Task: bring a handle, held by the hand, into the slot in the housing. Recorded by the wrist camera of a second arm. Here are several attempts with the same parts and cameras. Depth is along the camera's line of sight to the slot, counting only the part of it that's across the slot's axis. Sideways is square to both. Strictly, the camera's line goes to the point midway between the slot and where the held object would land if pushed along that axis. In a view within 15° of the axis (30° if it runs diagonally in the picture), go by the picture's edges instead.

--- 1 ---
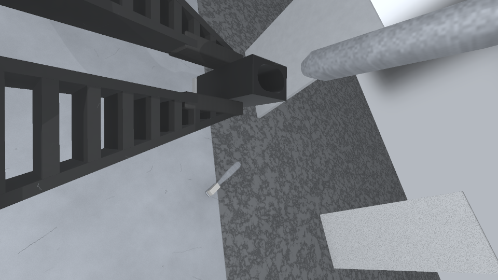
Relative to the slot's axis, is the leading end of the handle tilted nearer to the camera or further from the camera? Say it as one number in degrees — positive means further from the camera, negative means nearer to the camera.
0
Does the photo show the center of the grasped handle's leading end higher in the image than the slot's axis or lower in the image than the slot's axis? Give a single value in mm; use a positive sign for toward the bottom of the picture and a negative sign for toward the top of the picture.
0.0
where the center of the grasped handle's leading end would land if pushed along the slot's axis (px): [271, 79]

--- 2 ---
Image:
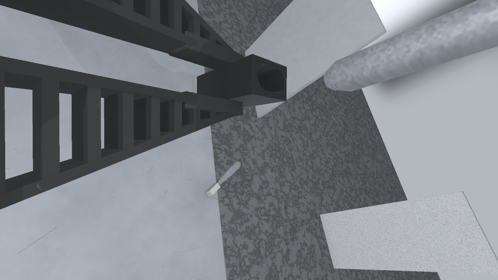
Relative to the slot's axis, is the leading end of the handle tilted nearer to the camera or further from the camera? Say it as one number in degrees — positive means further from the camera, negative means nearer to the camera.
-3
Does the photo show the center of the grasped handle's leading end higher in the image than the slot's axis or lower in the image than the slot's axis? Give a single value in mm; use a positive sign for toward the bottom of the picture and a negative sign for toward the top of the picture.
+4.8
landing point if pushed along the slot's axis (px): [274, 92]

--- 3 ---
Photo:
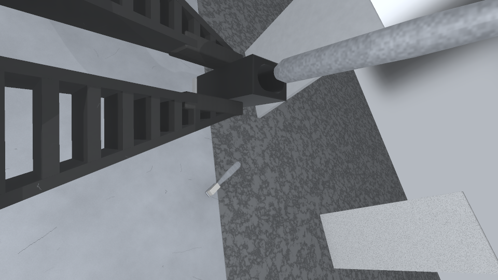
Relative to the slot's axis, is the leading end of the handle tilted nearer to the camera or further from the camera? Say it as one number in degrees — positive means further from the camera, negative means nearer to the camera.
0
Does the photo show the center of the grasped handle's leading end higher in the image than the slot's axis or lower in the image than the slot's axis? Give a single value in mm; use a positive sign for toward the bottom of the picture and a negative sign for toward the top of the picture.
-1.5
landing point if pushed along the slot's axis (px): [269, 75]

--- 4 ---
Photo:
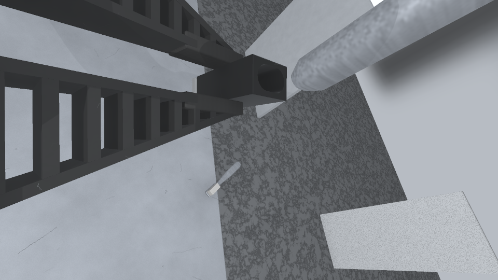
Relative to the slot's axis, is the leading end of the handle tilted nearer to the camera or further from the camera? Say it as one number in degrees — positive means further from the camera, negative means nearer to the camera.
-7
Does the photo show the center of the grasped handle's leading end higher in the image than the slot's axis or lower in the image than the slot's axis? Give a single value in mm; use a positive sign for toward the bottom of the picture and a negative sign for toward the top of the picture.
+3.0
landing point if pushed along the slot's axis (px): [255, 92]

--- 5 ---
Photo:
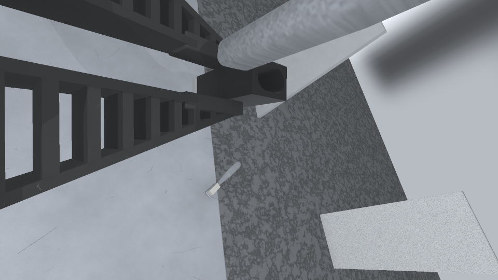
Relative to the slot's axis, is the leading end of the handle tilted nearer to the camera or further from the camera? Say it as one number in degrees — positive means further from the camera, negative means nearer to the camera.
0
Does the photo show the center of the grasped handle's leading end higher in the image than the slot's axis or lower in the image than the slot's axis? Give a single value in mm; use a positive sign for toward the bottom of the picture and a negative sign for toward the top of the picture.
-9.8
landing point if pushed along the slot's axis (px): [227, 59]

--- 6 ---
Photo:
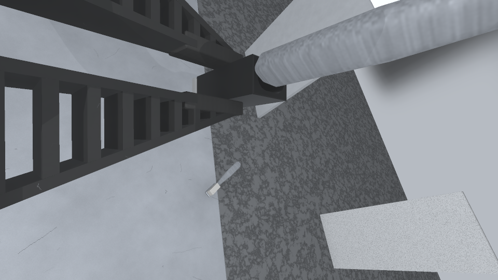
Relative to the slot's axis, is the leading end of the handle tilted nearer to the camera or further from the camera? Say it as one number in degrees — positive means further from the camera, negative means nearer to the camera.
0
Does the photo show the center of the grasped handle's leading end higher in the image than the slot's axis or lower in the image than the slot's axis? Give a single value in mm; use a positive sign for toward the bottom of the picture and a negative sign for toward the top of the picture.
-2.9
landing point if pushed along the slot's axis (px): [261, 72]

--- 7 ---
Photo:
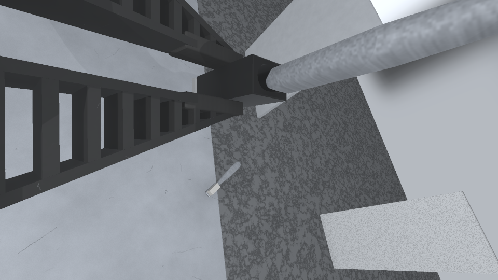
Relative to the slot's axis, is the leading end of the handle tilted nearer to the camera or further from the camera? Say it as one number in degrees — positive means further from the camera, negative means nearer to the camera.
+3
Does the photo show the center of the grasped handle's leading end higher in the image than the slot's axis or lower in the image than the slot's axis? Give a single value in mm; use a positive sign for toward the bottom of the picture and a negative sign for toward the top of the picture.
+1.7
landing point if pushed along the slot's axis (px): [272, 83]

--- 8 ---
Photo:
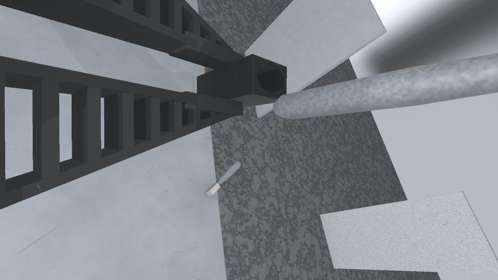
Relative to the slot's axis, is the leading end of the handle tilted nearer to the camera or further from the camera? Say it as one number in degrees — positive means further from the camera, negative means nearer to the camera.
-1
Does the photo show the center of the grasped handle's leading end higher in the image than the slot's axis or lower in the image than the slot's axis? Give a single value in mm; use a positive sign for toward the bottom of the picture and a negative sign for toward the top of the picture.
+10.5
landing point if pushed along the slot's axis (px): [271, 110]
